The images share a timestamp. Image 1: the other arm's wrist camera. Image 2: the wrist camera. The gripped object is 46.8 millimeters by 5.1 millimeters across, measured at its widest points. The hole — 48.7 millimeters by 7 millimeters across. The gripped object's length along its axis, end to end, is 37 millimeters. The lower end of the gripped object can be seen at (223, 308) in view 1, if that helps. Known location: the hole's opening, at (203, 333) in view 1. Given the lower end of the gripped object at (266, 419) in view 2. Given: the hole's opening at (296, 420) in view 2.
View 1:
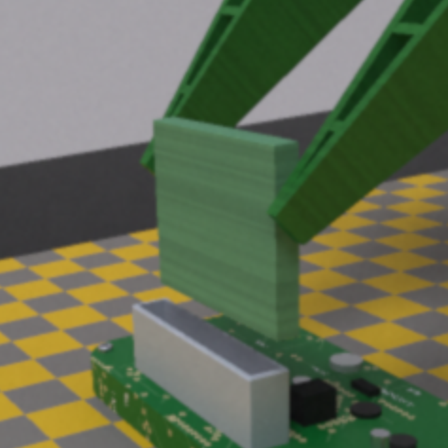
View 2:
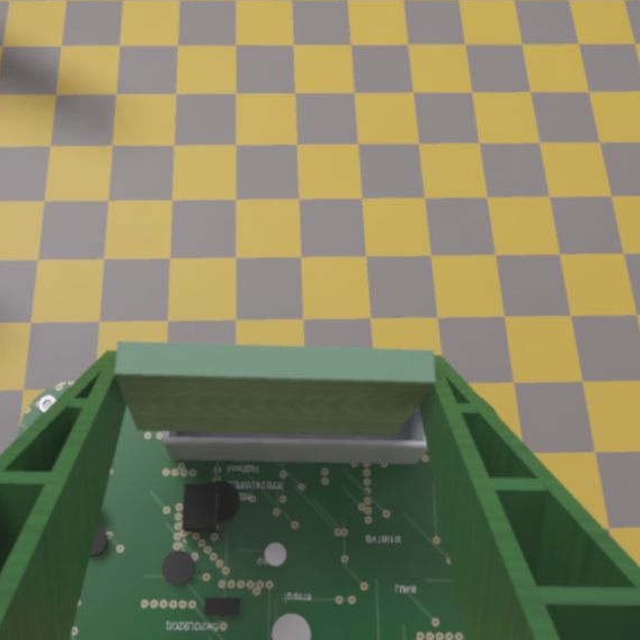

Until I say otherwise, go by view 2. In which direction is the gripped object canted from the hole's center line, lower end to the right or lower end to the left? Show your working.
Lower end at (266, 419)
30 mm back along its center line: (274, 375)
If it were straight, that would be at (268, 373)
The difference has a component of 5.8 px to the right
At about 6.51 px/mm, that's 5.8 / 6.51 = 0.9 mm
Its top leans asin(0.9 / 30) = 2° that way, so its lower end points to the left
=> Left

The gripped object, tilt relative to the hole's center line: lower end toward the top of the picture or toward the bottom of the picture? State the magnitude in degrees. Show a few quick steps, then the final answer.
Lower end at (266, 419)
30 mm back along its center line: (274, 375)
If it were straight, that would be at (268, 373)
The difference has a component of 2.0 px toward the bottom of the picture
At about 6.37 px/mm, that's 2.0 / 6.37 = 0.3 mm
Its top leans asin(0.3 / 30) = 1° that way, so its lower end points toward the top of the picture
=> Up, 1 deg

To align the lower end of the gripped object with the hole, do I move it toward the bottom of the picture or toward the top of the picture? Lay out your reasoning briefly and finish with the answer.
Lower end at (266, 419), hole at (296, 420)
Gap along the axis ≈ 7.3 mm
Pushed straight in, it lands at (266, 428)
Its miss has a component of 8.5 px toward the bottom of the picture
Scale that way ≈ 5.24 px/mm
Offset = 8.5 / 5.24 = 1.6 mm
=> Up

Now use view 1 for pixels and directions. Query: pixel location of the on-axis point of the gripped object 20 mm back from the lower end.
(221, 214)

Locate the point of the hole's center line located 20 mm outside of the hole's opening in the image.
(200, 244)

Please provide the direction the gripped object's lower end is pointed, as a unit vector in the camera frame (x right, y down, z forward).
[0.09, 0.95, 0.30]

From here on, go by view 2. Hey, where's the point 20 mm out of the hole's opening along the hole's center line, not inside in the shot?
(301, 392)

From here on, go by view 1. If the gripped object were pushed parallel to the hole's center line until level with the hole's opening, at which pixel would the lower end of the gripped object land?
(224, 340)
